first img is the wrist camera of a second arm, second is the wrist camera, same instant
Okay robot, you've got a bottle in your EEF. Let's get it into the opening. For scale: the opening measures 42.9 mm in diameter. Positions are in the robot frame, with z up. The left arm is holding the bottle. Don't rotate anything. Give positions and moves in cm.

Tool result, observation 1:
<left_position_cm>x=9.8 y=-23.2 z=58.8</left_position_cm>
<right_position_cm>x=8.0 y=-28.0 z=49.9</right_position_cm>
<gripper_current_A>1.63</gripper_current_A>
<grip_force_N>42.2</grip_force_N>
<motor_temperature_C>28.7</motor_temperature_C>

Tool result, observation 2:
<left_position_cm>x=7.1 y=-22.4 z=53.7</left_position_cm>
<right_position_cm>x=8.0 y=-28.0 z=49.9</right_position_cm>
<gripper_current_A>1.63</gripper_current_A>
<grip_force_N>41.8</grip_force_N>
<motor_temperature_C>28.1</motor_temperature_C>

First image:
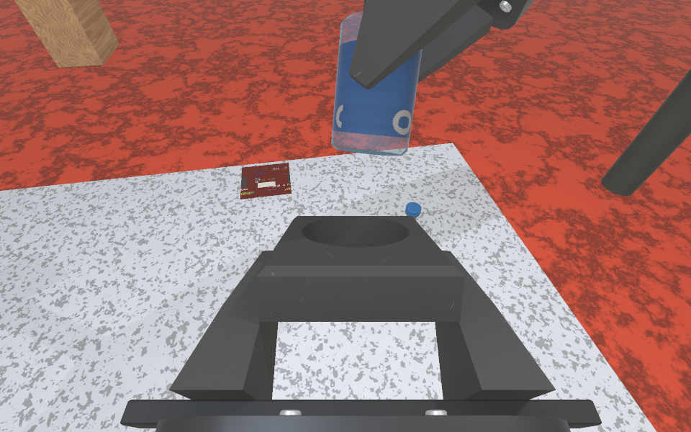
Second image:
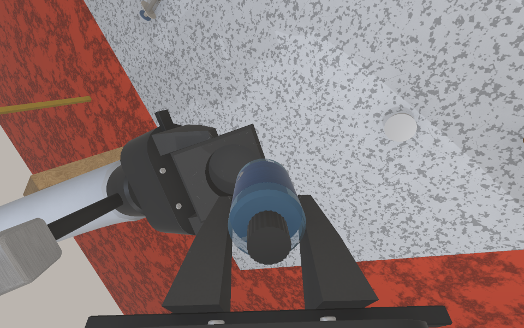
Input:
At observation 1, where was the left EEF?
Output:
x=9.8 y=-23.2 z=58.8
